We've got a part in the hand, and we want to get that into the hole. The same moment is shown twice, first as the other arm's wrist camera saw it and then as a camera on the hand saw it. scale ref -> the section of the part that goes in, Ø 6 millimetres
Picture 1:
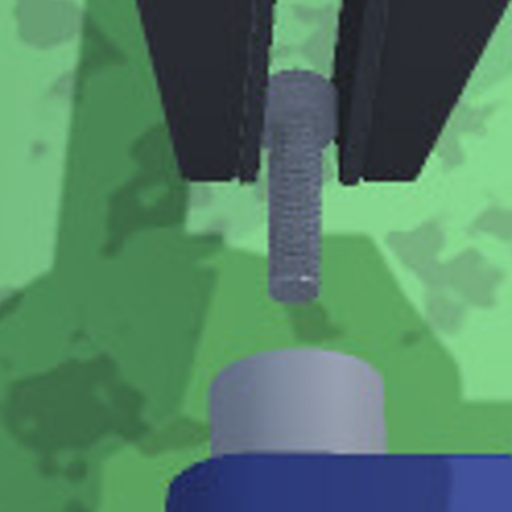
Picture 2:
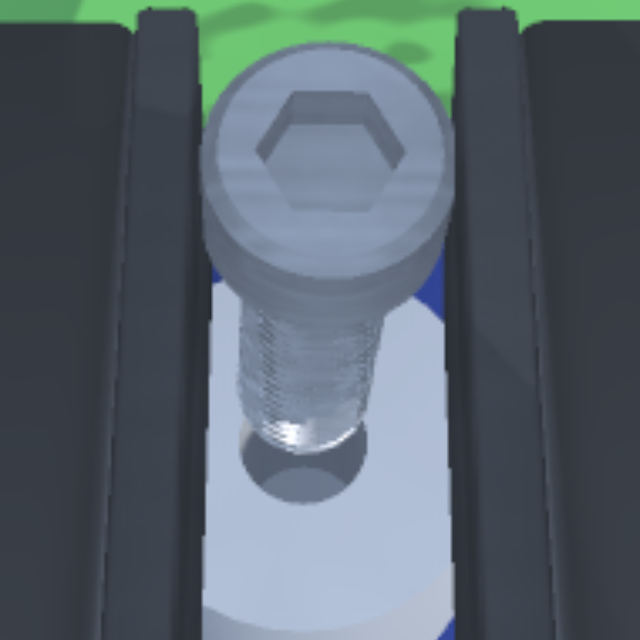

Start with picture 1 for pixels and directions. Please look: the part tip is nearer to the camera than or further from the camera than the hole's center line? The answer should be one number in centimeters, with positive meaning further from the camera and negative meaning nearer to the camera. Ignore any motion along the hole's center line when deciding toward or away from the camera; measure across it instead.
-0.1
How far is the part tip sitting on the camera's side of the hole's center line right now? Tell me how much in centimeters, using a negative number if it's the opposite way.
+0.1
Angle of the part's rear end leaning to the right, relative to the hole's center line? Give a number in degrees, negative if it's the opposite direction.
+2
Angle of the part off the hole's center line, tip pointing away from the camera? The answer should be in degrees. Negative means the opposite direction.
-1
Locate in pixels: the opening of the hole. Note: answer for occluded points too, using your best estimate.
(295,389)
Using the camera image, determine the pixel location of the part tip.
(293,291)
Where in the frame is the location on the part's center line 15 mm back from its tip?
(294,175)
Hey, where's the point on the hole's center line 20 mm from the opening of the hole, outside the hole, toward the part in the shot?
(290,228)
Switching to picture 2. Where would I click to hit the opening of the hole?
(303,442)
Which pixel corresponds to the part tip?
(303,392)
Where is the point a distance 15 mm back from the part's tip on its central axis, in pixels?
(317,268)
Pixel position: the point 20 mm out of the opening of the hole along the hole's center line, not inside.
(302,298)
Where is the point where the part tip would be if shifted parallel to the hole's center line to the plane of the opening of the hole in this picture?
(303,466)
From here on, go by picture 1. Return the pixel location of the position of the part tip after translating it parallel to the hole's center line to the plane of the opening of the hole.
(297,384)
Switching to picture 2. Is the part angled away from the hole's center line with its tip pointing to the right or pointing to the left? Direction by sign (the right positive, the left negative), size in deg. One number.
-2
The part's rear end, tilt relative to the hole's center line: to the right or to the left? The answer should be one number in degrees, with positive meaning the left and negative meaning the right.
-2
